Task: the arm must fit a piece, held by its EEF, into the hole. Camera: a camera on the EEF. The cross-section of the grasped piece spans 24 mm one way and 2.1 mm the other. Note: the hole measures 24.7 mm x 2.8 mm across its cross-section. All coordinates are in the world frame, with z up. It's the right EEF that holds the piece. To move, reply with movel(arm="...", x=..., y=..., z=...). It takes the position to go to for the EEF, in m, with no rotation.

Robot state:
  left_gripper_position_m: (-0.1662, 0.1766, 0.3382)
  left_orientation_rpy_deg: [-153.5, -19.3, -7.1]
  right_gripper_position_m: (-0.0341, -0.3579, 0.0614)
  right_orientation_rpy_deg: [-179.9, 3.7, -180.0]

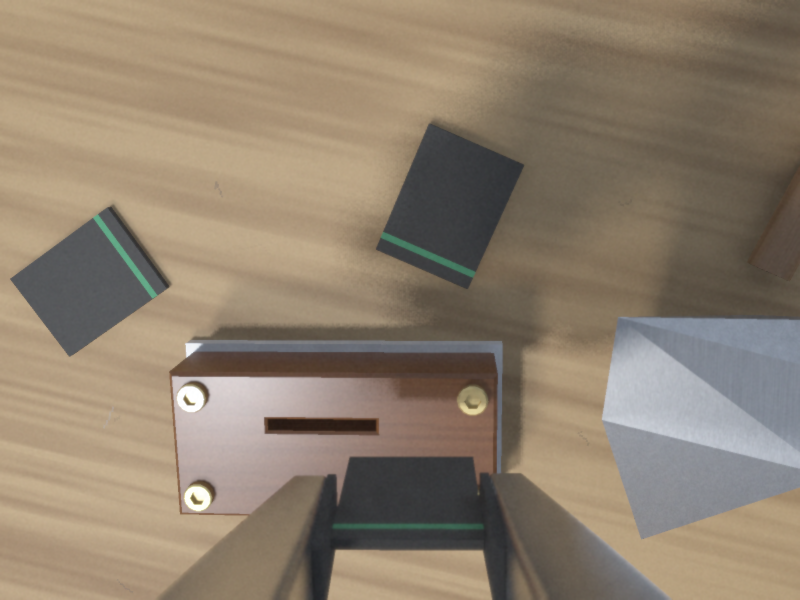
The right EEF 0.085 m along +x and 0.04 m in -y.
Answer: movel(arm="right", x=0.0509, y=-0.3979, z=0.0614)
